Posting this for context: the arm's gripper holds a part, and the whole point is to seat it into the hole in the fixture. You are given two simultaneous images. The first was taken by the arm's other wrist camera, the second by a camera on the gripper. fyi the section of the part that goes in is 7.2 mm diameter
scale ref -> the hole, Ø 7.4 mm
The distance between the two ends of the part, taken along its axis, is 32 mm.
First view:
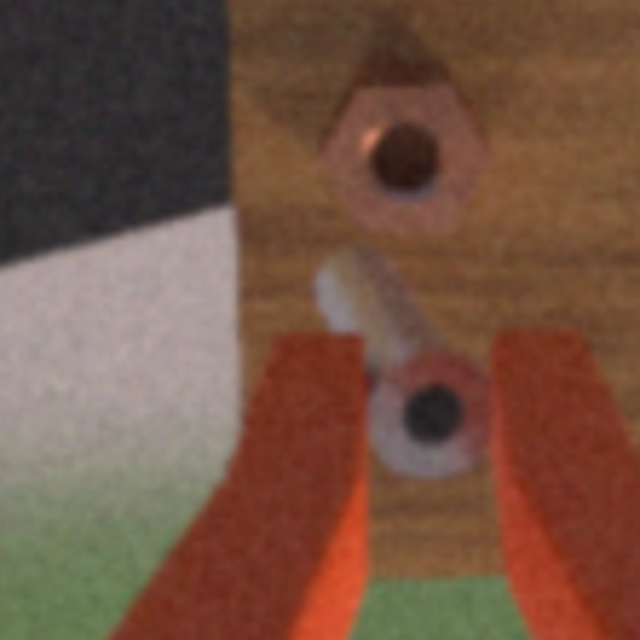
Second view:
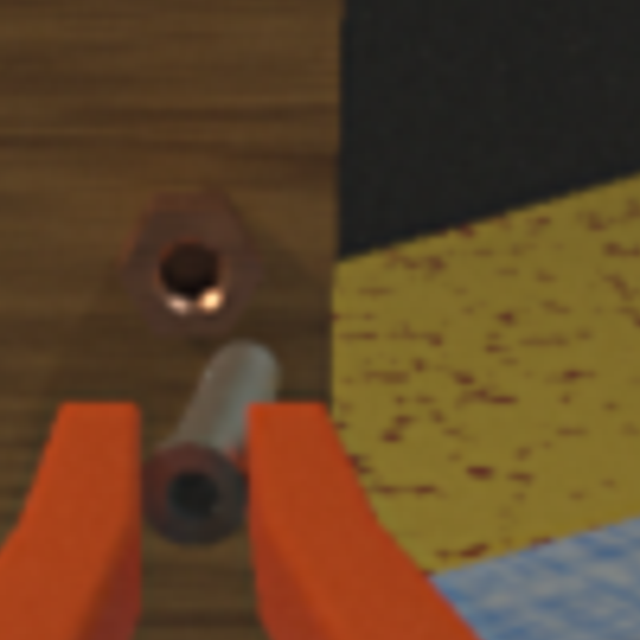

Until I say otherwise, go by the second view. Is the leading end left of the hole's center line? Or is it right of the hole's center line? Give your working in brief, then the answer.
Leading end at (243, 376), hole at (190, 274)
Gap along the axis ≈ 39.8 mm
Pushed straight in, it lands at (228, 271)
Its miss has a component of 38.0 px right
Scale that way ≈ 8.44 px/mm
Offset = 38.0 / 8.44 = 4.5 mm
=> Right

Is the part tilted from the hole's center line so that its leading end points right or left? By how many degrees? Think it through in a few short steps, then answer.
Leading end at (243, 376)
30 mm back along its center line: (195, 489)
If it were straight, that would be at (259, 486)
The difference has a component of 64.0 px left
At about 11.67 px/mm, that's 64.0 / 11.67 = 5.5 mm
Its rear end leans asin(5.5 / 30) = 11° that way, so its leading end points right
=> 11° right
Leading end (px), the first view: (357, 287)
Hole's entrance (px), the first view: (405, 160)
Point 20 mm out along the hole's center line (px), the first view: (407, 216)
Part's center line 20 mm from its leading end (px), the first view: (403, 363)
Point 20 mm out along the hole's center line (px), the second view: (194, 322)
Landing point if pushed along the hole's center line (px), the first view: (360, 163)

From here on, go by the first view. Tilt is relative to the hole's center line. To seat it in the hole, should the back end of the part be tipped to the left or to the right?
left
